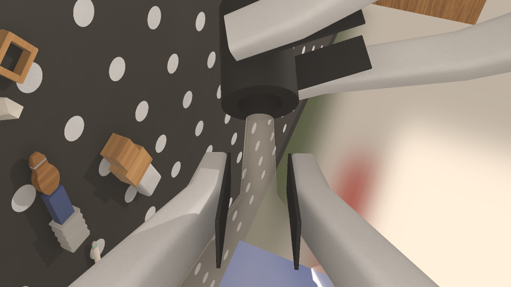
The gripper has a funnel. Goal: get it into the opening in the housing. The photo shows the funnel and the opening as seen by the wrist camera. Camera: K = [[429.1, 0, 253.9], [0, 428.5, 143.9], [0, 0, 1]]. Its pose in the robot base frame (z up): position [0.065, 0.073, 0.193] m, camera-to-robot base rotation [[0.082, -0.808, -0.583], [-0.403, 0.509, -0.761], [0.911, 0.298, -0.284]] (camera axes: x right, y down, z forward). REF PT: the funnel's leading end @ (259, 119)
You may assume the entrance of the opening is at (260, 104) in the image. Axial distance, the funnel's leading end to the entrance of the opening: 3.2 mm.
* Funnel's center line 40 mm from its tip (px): (257, 254)
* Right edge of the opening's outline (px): (283, 103)
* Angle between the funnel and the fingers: 46 degrees
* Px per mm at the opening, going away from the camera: 1.5
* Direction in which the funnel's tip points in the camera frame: [0.02, -0.93, 0.36]
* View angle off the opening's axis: 63 degrees
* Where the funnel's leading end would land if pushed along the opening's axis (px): (259, 109)
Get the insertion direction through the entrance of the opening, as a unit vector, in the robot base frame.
[0.53, -0.73, -0.43]
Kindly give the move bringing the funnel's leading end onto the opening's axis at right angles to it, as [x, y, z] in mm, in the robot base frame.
[3.0, 1.8, 0.8]
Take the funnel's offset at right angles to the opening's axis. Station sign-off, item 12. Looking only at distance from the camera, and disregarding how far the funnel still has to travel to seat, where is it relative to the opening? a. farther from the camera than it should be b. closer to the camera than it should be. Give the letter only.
a
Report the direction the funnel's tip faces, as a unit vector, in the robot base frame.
[0.55, -0.75, -0.36]
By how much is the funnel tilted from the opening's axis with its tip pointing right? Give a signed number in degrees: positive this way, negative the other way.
4
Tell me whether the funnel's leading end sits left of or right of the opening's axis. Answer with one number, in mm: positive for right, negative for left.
0
